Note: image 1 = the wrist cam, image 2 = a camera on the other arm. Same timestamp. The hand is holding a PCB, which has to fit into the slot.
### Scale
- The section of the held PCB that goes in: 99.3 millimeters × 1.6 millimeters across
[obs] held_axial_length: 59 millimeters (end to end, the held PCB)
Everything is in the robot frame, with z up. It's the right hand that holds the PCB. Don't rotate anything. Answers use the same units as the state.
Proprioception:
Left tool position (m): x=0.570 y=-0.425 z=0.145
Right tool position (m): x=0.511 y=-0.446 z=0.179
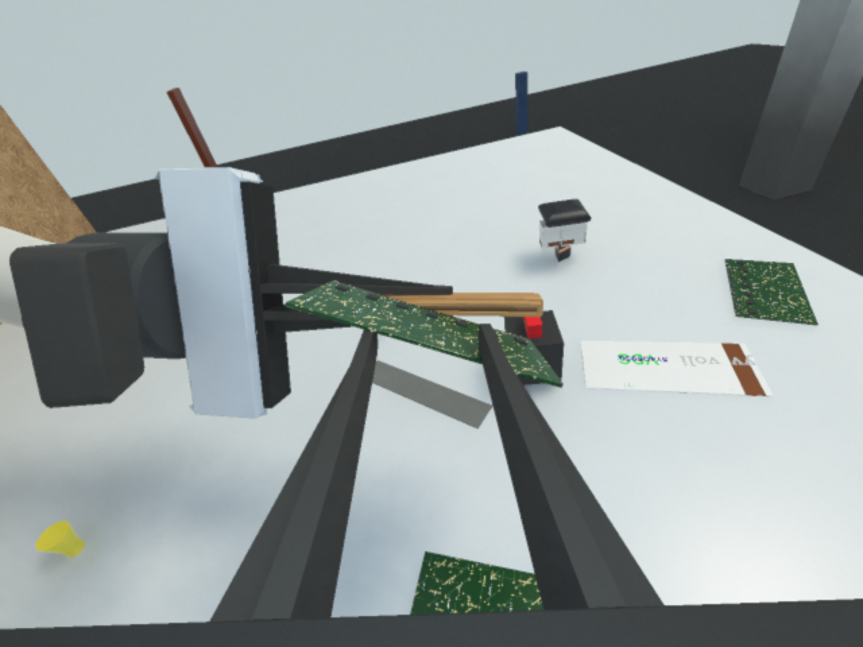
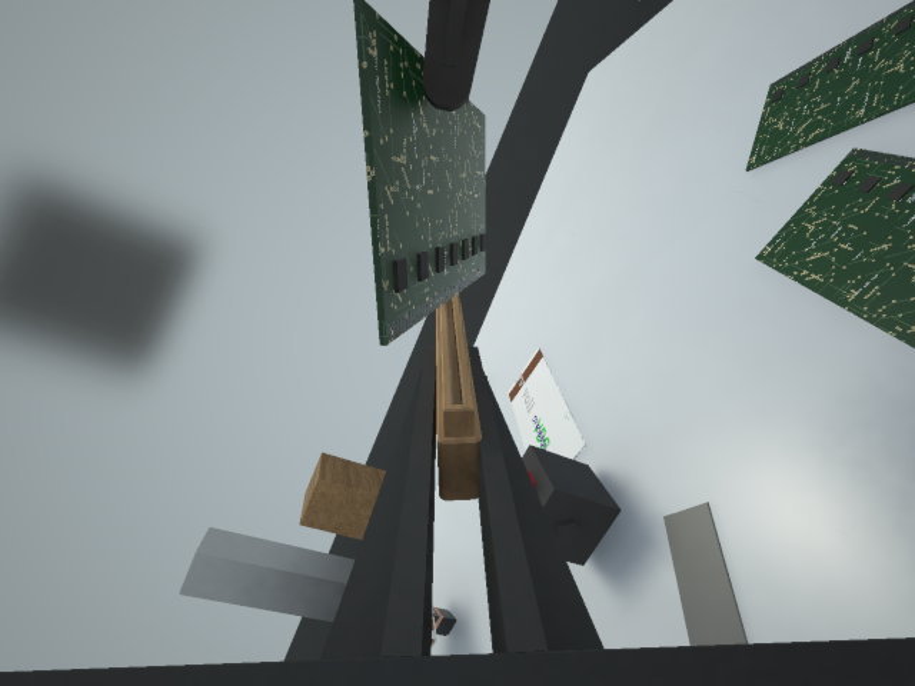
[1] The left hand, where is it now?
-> x=0.570 y=-0.425 z=0.145
